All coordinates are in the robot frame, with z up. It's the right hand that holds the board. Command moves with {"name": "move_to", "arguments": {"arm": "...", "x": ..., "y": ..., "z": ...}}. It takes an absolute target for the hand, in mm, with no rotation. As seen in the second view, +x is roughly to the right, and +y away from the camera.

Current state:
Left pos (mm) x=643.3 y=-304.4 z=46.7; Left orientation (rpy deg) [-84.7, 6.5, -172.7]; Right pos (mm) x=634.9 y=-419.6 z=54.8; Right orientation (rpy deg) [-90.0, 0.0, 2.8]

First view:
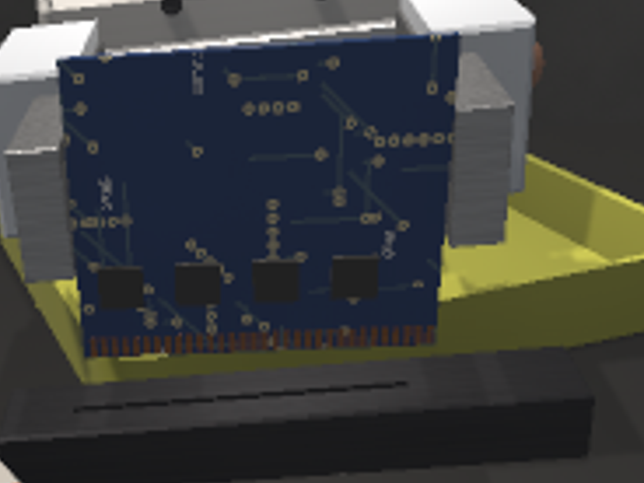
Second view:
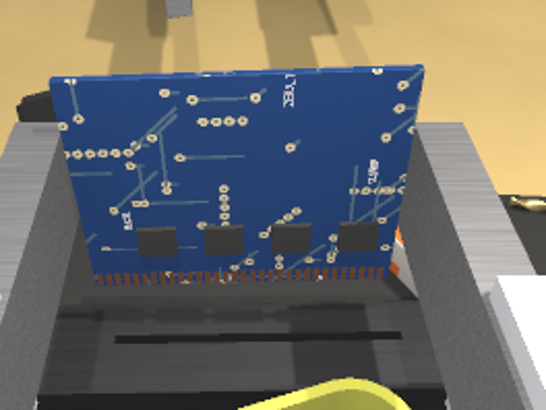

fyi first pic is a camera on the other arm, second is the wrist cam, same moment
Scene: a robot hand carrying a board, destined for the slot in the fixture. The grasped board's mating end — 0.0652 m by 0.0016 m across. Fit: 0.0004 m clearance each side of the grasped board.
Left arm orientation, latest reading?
[-84.7, 6.5, -172.7]
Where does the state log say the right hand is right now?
x=634.9 y=-419.6 z=54.8
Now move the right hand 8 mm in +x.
{"name": "move_to", "arguments": {"arm": "right", "x": 642.9, "y": -419.6, "z": 54.8}}
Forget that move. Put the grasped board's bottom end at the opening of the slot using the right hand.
{"name": "move_to", "arguments": {"arm": "right", "x": 639.3, "y": -426.0, "z": 42.5}}
